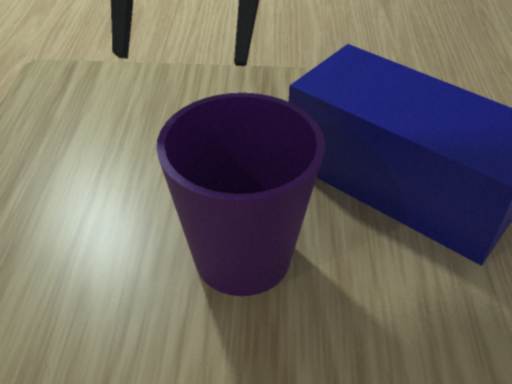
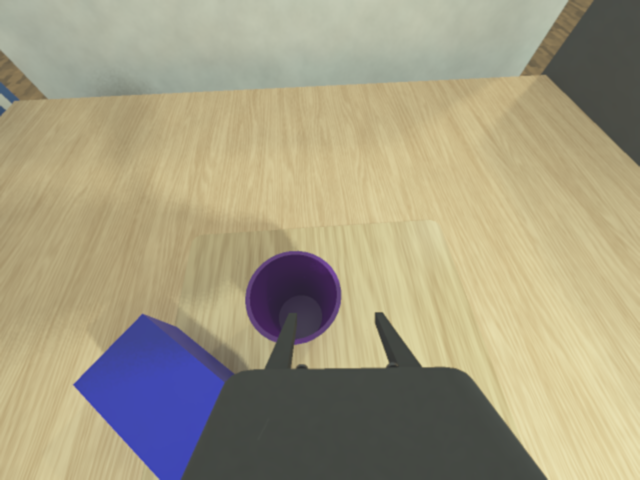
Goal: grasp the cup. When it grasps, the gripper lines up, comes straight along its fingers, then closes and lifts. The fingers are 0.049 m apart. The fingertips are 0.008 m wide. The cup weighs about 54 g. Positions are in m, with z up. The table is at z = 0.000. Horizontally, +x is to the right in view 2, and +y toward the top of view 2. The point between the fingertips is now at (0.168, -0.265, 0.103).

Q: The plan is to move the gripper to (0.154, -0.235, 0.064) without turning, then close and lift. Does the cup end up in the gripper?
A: Yes

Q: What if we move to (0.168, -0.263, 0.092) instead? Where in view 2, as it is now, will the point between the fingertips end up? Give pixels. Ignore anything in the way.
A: (334, 318)

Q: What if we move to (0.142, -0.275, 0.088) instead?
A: (296, 338)
